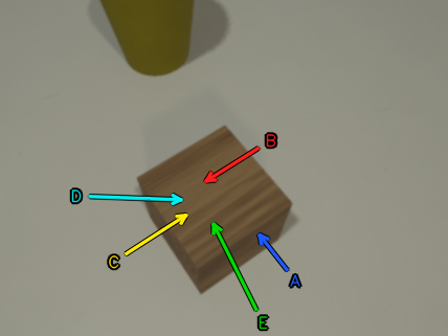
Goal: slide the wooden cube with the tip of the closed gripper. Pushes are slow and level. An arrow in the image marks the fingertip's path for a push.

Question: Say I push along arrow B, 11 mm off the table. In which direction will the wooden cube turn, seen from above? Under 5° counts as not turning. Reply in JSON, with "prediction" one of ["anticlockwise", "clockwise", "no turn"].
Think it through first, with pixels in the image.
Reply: The push goes from (258, 148) to (206, 180).
In the image, it goes mostly left.
The center of mass is at (212, 211). Projected to the push's height, it's at (212, 223).
The push's line passes above the center of mass.
Pushing left, above the center of mass, turns it counterclockwise.
Answer: {"prediction": "anticlockwise"}
